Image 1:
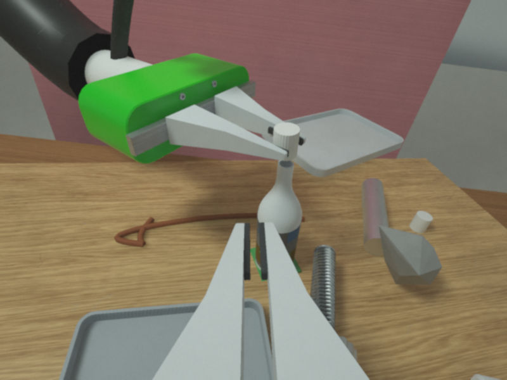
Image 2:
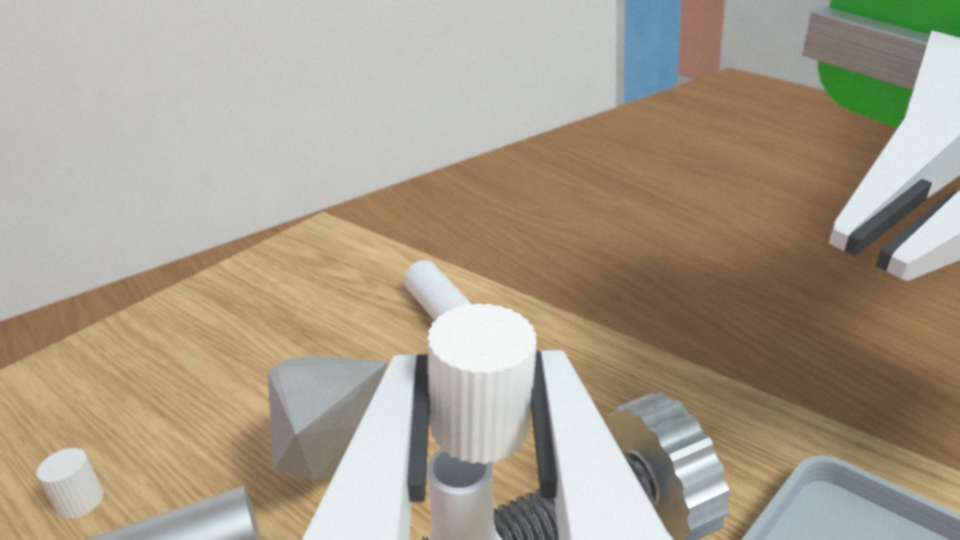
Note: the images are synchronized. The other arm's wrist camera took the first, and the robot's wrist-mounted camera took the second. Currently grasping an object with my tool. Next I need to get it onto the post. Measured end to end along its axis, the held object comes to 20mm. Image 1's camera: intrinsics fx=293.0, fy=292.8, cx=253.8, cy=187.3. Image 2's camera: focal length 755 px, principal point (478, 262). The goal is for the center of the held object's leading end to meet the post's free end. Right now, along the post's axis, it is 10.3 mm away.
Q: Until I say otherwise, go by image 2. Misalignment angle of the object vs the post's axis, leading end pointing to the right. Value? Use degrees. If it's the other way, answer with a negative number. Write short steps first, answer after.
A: Leading end at (479, 425)
10 mm back along its center line: (480, 381)
If it were straight, that would be at (478, 381)
The difference has a component of 2.6 px to the right
At about 6.04 px/mm, that's 2.6 / 6.04 = 0.4 mm
Its rear end leans asin(0.4 / 10) = 2° that way, so its leading end points to the left
Answer: -2
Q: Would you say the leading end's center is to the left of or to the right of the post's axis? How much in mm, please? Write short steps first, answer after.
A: Leading end at (479, 425), post at (459, 466)
Gap along the axis ≈ 10.3 mm
Pushed straight on, it lands at (480, 465)
Its miss has a component of 20.9 px to the right
Scale that way ≈ 5.55 px/mm
Offset = 20.9 / 5.55 = 3.8 mm
Answer: 3.8 mm right
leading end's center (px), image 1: (284, 153)
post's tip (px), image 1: (286, 163)
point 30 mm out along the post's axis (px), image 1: (290, 126)
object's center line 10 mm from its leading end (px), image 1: (285, 141)
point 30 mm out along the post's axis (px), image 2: (453, 336)
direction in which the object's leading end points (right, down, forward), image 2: [-0.02, 0.84, 0.55]
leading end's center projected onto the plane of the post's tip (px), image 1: (283, 165)
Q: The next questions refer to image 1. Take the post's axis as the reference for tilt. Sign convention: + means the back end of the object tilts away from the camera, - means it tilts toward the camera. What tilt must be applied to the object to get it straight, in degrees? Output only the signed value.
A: +2
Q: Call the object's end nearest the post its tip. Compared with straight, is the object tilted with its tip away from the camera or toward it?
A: It's tilted with its tip away from the camera.
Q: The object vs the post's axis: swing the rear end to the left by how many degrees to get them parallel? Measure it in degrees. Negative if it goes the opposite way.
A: -1
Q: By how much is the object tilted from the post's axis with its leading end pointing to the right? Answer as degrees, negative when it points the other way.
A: 1
